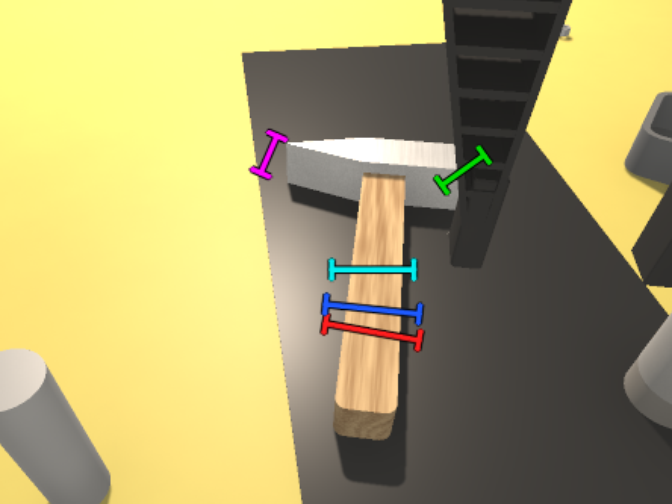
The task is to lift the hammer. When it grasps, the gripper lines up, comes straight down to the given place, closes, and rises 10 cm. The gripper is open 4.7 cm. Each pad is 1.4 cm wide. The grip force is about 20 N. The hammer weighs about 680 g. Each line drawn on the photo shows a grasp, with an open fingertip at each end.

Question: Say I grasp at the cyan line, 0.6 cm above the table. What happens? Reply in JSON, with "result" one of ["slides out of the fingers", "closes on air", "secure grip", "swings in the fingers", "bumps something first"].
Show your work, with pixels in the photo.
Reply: Open fingertips: (331, 269) and (413, 269)
Way in: clear.
The fingers overlap it by 1.6 cm from their tips.
Width at the pads: 2.8 cm
Once gripped, the pads press on it about 10° from head-on.
Weight: about 680 g
Center of mass: (388, 180), 7.8 cm horizontally from the middle of where it's gripped
That's more twist than the pads can resist.
Answer: {"result": "swings in the fingers"}
